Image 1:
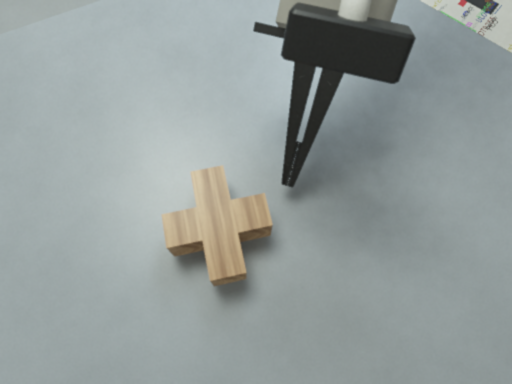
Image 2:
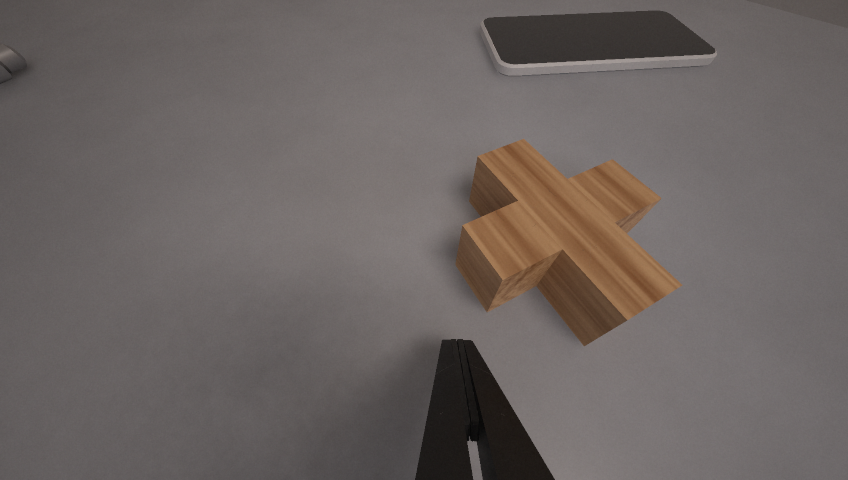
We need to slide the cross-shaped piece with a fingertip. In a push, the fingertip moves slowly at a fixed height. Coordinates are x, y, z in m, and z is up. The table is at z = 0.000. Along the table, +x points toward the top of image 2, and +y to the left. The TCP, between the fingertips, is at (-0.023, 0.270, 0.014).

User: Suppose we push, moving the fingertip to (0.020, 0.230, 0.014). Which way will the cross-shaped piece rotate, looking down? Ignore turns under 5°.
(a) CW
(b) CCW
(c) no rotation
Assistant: c
